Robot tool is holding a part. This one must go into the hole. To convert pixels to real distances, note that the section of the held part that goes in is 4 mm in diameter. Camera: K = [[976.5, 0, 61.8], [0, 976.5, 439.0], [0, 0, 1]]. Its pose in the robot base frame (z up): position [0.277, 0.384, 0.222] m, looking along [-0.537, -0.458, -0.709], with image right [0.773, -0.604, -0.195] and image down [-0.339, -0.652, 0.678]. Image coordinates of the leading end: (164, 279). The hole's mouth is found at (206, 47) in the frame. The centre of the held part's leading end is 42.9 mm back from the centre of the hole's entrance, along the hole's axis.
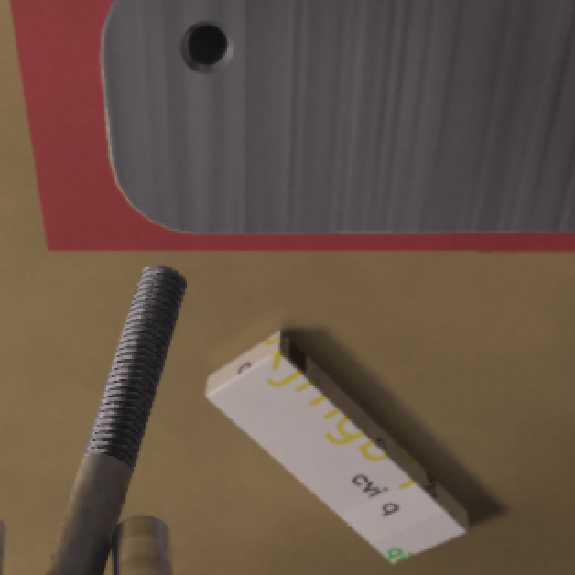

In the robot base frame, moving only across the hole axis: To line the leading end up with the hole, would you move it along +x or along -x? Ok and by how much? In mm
+x, 1 mm
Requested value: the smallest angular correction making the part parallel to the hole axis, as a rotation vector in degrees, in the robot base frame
[-12, 17, 0]
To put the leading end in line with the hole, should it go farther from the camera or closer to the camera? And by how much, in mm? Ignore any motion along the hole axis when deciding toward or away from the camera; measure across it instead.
closer, 2 mm
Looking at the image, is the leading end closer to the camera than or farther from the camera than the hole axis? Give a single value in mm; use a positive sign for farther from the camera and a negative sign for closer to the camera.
+2
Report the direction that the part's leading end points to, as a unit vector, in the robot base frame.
[0.29, 0.20, -0.94]
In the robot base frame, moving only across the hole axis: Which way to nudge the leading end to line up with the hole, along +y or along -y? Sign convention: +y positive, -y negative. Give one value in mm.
+2
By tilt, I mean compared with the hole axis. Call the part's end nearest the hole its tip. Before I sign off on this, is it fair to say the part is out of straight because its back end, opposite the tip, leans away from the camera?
Yes
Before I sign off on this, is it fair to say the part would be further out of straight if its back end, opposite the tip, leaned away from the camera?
Yes
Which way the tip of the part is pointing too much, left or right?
It points too much to the right.
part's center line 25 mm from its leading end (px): (79, 558)
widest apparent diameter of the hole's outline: 41 px
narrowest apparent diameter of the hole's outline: 39 px
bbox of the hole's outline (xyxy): [187, 27, 227, 67]
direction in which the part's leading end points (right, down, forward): [0.28, -0.86, 0.42]
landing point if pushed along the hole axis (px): (210, 66)
